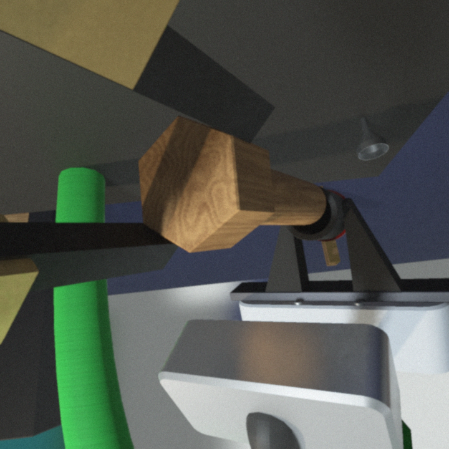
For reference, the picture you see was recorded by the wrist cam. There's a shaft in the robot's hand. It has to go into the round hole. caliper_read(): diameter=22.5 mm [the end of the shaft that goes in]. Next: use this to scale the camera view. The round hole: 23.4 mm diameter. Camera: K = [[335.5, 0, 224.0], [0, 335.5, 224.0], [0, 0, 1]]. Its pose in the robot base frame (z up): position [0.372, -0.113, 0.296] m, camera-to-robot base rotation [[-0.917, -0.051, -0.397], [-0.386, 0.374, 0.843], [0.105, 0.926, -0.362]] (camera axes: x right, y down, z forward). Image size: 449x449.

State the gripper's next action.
Tilt the shaft's back end 2 degrees toward the camera, pivoting on its tip. Shift the shaft 4.4 mm down in the image and 2.7 mm toward the camera. Then slide it straight in.

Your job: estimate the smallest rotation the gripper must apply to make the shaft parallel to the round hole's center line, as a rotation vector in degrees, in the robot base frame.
[1, 0, -2]

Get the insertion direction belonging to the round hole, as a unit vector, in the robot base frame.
[-0.79, 0.56, -0.25]
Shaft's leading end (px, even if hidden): [305, 203]
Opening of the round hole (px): [309, 212]
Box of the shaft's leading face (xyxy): [289, 186, 323, 220]
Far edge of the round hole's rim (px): [288, 208]
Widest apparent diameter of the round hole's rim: 44 px
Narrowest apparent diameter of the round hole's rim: 43 px
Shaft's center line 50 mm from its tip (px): [267, 197]
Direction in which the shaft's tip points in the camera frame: [0.52, 0.00, 0.85]
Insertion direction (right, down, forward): [0.49, 0.02, 0.87]
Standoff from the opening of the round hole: 0.5 mm
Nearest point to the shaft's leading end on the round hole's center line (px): [308, 212]
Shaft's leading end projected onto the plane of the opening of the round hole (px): [306, 203]
